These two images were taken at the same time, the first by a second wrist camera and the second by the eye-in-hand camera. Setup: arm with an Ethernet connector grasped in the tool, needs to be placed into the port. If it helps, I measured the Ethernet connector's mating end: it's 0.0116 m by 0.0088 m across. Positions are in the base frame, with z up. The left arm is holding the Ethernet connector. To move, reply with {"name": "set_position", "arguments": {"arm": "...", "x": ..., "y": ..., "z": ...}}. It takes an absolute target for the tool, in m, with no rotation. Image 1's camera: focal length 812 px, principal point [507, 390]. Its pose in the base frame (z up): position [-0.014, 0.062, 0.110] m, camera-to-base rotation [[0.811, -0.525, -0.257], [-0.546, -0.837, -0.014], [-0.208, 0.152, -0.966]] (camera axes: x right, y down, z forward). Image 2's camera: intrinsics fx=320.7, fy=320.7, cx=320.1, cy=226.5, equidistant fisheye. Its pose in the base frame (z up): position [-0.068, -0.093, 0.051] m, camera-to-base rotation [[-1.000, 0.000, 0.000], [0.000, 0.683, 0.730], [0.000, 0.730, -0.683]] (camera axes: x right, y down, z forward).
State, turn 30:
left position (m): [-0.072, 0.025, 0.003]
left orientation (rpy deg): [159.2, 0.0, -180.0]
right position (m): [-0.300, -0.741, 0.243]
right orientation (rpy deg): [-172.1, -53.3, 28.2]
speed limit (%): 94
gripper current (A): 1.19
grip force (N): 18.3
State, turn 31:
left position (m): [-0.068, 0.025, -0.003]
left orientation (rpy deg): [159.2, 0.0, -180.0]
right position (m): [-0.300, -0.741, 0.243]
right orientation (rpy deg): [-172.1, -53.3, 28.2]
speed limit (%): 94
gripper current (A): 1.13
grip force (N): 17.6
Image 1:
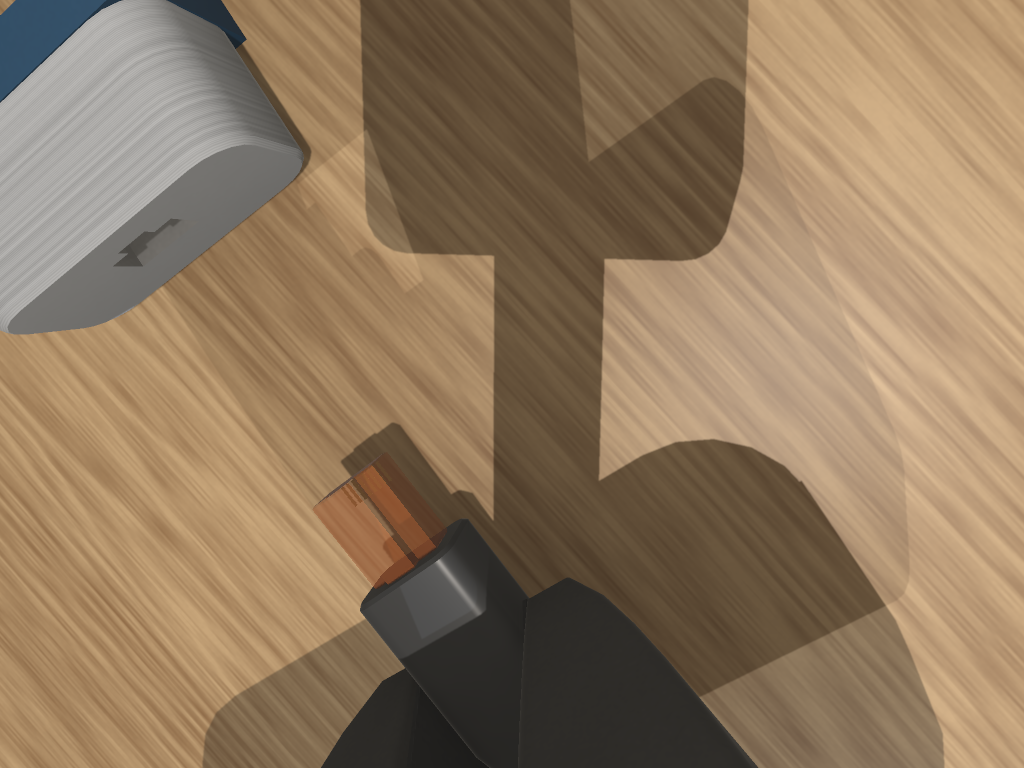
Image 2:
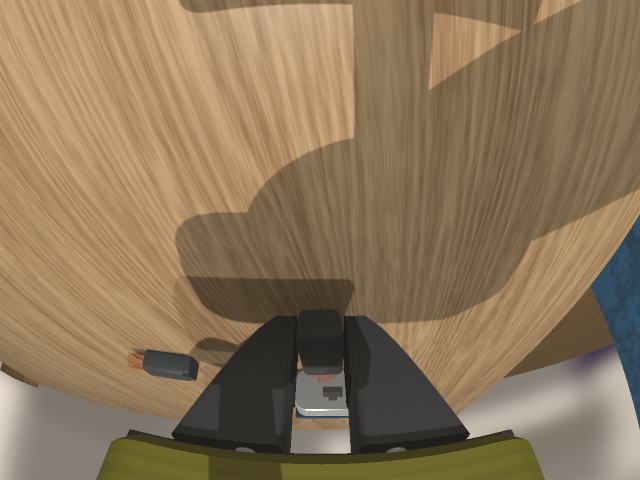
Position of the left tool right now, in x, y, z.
[-0.068, 0.025, -0.003]

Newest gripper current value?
1.13 A
